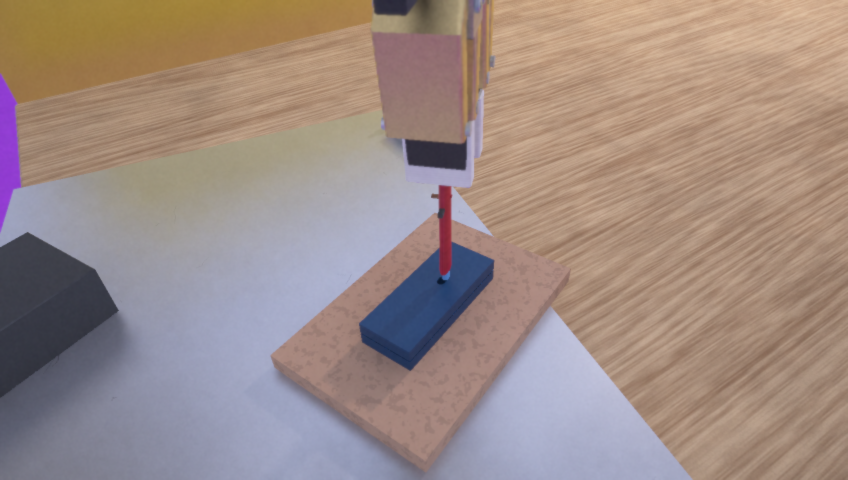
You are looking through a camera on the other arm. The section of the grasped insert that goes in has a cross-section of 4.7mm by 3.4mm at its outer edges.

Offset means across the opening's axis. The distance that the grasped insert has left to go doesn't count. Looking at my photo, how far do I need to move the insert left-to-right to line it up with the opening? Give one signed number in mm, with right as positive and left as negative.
-2.0 mm
